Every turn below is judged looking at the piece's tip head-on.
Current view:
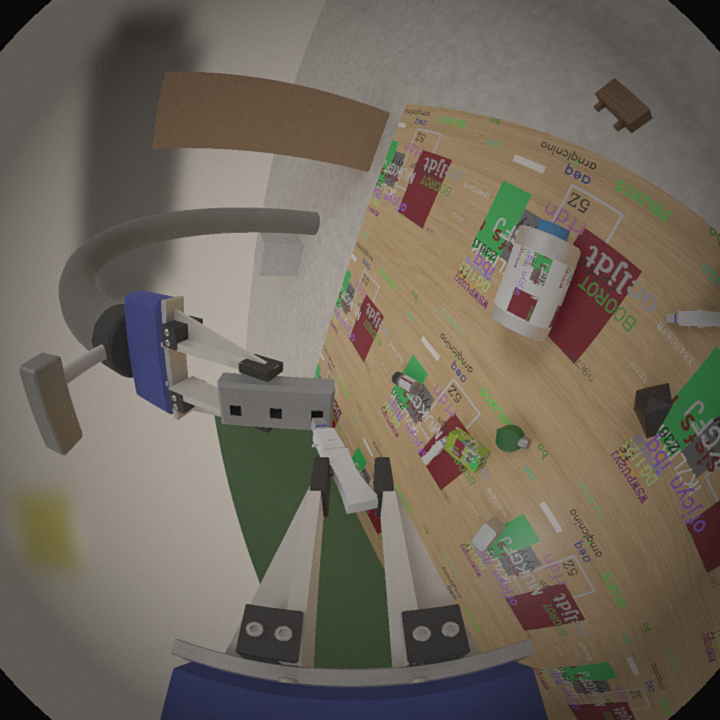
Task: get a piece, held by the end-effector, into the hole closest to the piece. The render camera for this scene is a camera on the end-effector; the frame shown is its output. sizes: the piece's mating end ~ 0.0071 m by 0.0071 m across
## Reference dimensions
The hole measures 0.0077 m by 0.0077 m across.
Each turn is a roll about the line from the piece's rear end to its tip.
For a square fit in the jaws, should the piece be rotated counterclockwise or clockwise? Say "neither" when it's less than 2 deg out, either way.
Clockwise
